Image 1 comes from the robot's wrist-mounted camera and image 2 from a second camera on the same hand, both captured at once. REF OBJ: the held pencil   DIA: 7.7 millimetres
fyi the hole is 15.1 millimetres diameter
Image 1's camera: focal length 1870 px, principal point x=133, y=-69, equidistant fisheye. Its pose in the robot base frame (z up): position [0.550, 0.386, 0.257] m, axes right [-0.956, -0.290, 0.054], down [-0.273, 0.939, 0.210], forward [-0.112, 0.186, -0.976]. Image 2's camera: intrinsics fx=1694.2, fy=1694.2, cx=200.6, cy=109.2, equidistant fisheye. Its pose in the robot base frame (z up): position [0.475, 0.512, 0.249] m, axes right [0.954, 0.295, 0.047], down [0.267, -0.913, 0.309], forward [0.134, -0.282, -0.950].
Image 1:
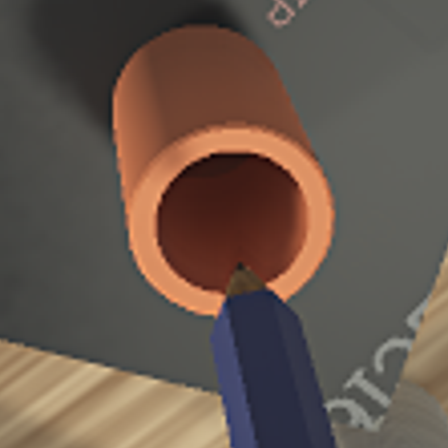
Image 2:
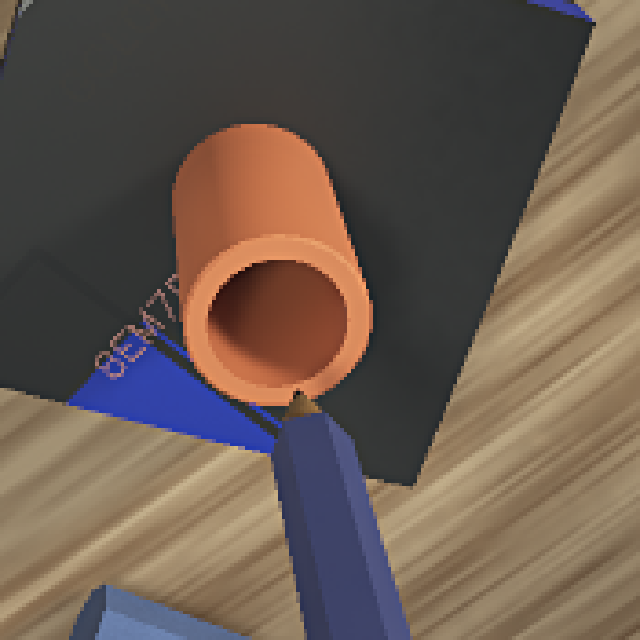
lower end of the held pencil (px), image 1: x=239, y=266
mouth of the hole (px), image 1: x=232, y=223
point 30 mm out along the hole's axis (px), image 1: x=269, y=352
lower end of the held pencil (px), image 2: x=297, y=393
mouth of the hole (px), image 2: x=277, y=324
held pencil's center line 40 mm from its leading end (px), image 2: x=350, y=604
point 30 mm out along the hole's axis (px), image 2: x=307, y=464
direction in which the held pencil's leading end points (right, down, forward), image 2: [-0.05, -0.26, 0.96]
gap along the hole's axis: 14 mm
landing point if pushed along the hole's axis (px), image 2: x=284, y=333
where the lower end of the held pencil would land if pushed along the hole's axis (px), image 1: x=224, y=212
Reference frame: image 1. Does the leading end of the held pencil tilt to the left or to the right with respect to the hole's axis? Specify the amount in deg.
right, 1°
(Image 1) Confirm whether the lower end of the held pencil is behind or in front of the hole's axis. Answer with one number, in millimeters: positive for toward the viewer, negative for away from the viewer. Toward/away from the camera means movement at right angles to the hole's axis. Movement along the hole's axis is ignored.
1
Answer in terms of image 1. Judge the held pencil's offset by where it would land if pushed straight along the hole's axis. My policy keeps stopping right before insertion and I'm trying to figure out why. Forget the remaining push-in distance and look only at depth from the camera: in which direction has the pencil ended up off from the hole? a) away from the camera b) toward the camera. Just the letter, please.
b
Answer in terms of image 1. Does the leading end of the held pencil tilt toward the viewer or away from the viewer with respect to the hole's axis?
toward
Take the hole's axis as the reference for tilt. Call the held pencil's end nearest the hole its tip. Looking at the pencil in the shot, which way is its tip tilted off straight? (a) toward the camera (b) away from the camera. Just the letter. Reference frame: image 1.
a
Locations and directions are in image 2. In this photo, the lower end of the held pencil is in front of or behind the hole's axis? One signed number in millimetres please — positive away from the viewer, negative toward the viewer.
1
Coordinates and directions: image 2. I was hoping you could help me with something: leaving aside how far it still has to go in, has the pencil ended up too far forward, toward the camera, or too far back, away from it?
back
